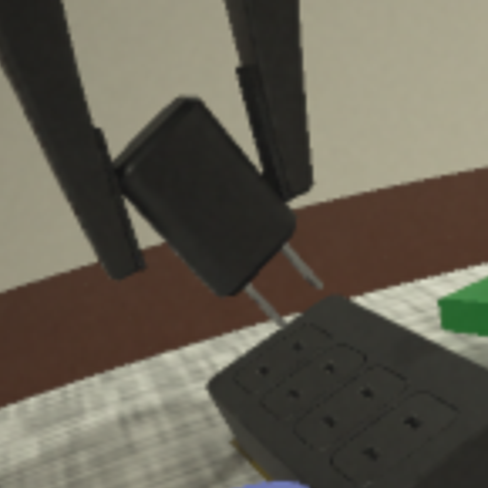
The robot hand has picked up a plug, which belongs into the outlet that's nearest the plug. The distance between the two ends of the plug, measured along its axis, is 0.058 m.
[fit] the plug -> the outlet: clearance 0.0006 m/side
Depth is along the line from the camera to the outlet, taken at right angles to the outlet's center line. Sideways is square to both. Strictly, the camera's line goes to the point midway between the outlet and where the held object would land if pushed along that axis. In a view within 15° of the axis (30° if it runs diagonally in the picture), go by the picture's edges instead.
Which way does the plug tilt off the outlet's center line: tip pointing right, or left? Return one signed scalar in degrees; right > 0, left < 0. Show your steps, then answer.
Tip at (300, 305)
50 mm back along its center line: (169, 156)
If it were straight, that would be at (213, 122)
The difference has a component of 54.8 px left
At about 4.45 px/mm, that's 54.8 / 4.45 = 12.3 mm
Its back end leans asin(12.3 / 50) = 14° that way, so its tip points right
Answer: 14

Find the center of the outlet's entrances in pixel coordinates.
(349, 406)

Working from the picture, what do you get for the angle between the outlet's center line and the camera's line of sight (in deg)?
65°

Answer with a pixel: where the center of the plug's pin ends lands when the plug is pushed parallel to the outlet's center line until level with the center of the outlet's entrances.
(355, 410)

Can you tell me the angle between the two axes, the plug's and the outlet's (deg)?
14°
